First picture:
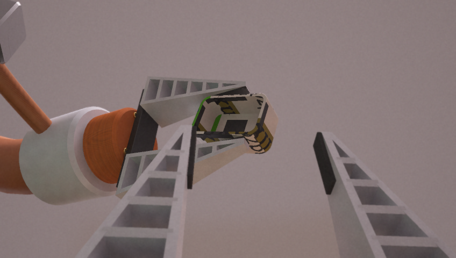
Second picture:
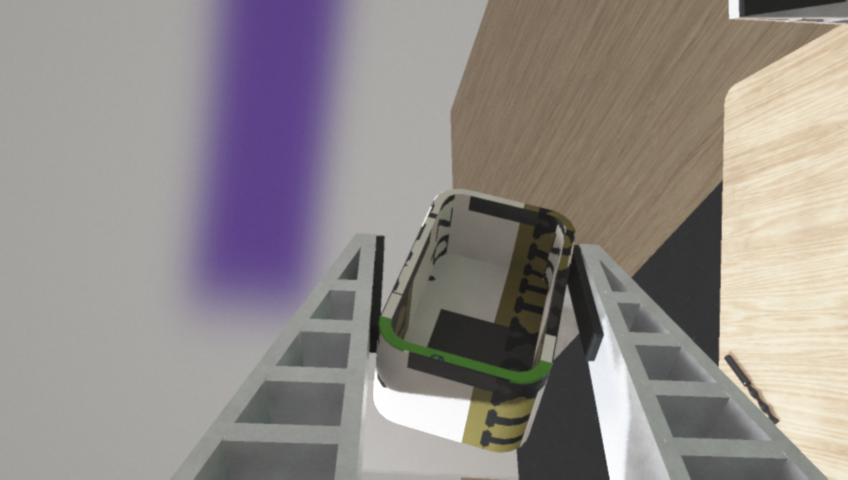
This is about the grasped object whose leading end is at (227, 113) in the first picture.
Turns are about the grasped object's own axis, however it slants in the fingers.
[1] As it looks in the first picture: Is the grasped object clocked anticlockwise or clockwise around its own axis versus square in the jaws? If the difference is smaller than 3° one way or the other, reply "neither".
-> clockwise
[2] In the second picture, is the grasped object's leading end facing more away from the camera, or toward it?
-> toward
